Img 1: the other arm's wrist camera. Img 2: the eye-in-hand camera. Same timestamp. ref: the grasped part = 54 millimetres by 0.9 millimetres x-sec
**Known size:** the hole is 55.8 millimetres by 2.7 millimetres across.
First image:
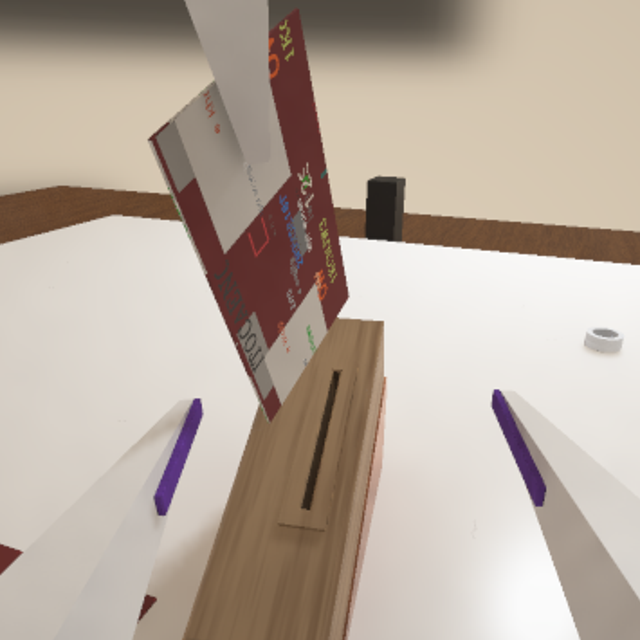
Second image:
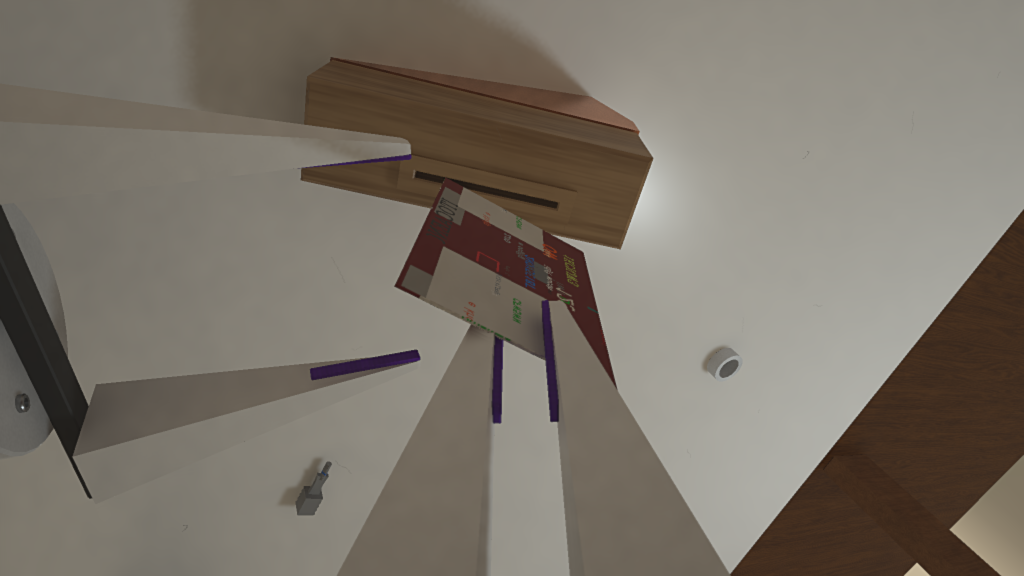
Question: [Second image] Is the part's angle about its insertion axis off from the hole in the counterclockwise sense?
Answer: No.
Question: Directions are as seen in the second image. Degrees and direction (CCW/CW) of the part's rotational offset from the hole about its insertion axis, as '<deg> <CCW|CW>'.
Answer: 16 CW
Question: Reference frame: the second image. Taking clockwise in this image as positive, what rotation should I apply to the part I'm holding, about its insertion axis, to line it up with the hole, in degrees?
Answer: -16°
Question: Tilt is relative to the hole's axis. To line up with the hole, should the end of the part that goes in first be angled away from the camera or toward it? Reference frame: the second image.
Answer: toward
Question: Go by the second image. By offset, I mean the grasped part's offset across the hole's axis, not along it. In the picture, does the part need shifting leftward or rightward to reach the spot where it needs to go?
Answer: It needs shifting leftward.
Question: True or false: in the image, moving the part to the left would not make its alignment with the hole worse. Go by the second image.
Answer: True
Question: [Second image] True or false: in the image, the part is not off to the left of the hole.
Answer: True
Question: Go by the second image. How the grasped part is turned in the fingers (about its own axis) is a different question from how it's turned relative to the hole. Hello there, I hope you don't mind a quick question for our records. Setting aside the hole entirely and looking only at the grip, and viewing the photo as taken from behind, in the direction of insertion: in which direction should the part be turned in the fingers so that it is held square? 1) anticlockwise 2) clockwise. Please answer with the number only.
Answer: 1
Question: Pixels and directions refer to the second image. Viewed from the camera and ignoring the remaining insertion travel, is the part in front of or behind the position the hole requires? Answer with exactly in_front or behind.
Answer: in_front
